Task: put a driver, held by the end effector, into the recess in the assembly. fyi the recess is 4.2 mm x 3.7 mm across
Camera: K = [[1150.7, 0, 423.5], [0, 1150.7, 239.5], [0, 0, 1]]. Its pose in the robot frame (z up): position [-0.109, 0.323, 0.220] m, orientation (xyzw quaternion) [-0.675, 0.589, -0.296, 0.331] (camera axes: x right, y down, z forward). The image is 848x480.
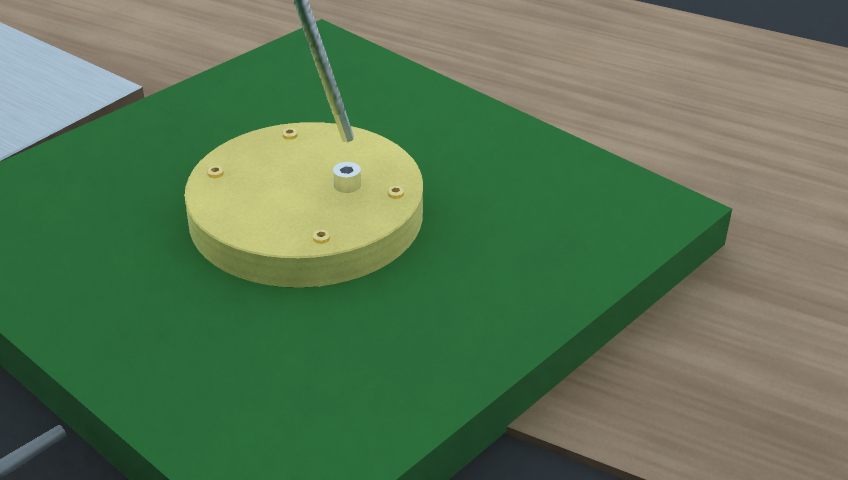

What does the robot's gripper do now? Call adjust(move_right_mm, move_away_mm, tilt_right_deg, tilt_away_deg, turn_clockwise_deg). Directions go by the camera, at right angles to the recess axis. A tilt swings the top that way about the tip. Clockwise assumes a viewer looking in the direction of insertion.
adjust(-0.8, -0.8, 14, 1, -19)
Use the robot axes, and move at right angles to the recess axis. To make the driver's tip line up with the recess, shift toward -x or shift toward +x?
-x
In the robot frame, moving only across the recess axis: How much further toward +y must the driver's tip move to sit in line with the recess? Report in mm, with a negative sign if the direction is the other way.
+1
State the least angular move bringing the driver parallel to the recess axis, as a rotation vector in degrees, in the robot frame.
[14, 4, 0]
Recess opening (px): [346, 169]
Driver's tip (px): [348, 139]
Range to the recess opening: 34.0 cm
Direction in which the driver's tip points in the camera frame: [0.24, 0.75, 0.61]
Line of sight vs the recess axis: 56°
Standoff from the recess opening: 10 mm
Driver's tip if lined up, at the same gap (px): [345, 140]
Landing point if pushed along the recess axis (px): [349, 167]
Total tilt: 14°
